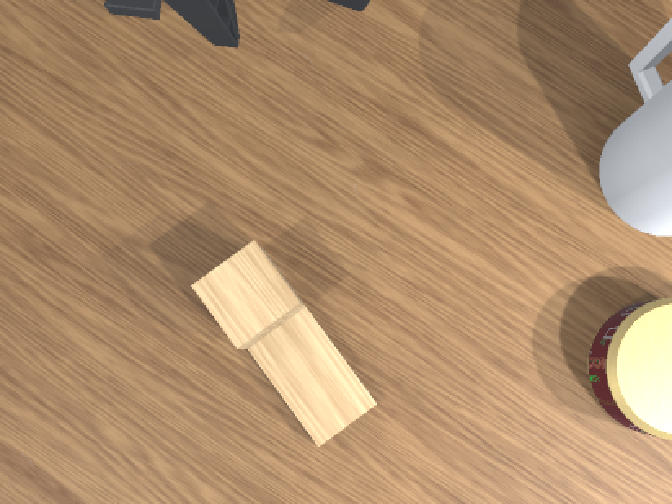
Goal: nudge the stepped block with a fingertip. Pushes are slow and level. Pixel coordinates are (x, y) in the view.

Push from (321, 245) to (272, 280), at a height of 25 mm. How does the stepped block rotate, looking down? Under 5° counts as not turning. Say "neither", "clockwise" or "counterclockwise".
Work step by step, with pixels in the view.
In the view, it goes mostly left.
The center of mass is at (269, 319).
The push's line passes above the center of mass.
Pushing left, above the center of mass, turns it counterclockwise.
Answer: counterclockwise
